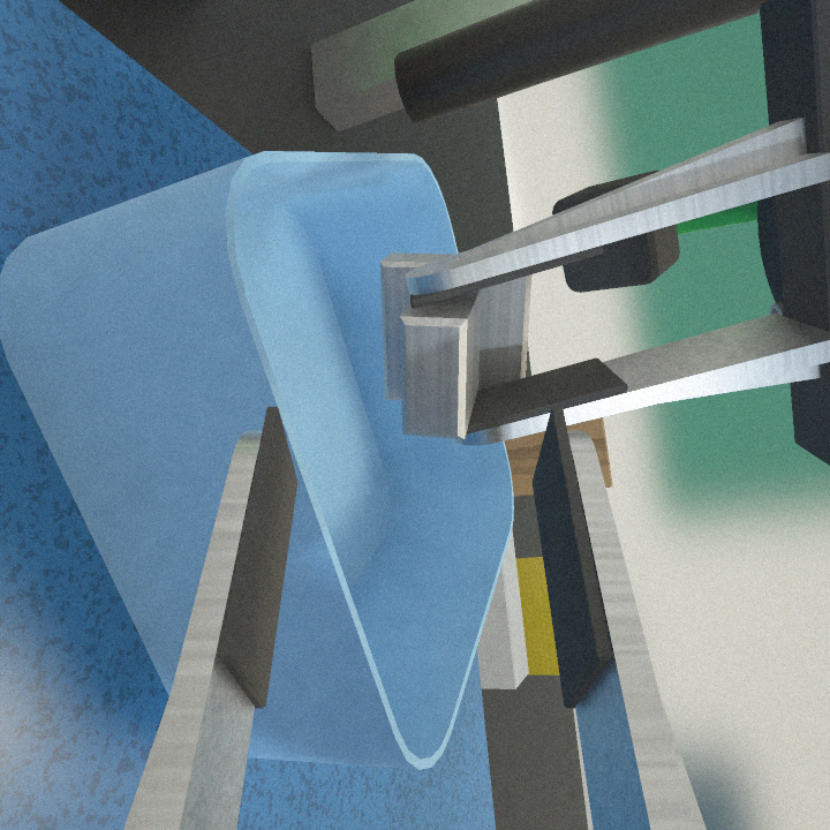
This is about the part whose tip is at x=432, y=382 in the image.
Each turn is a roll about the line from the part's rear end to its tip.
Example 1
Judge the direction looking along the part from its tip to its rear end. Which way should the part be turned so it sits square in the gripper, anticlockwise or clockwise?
anticlockwise
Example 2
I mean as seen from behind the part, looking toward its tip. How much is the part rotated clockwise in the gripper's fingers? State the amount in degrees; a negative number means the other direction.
-16
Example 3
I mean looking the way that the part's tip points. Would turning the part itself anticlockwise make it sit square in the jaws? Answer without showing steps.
no
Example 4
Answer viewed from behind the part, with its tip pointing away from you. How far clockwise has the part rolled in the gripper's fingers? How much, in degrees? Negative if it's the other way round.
-16
